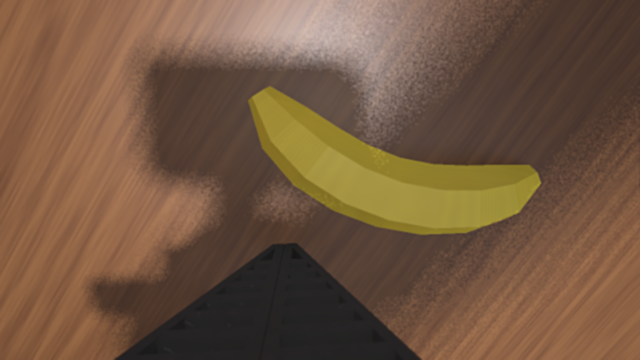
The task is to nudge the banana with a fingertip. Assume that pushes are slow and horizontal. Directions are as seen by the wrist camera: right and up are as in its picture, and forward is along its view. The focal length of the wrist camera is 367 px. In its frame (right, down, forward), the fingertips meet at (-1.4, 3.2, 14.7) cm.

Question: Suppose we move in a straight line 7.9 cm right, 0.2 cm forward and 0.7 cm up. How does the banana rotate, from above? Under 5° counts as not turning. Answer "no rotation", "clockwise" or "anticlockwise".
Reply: no rotation

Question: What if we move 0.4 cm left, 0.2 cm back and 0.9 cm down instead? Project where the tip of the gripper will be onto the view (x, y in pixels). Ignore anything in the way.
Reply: (273, 283)

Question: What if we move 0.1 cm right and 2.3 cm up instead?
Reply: (287, 203)
